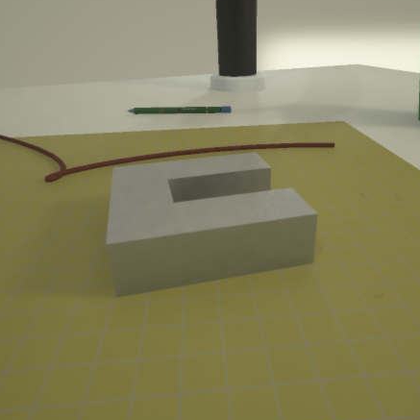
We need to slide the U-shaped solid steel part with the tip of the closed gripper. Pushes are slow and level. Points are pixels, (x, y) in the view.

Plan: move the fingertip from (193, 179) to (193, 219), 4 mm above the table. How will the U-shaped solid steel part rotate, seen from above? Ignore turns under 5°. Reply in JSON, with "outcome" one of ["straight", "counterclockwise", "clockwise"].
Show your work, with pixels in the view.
In the view, it goes mostly down.
The center of mass is at (192, 210). Projected to the push's height, it's at (193, 224).
The push's line passes through the center of mass.
Pushing down, through the center of mass, slides it with almost no turn.
Answer: {"outcome": "straight"}
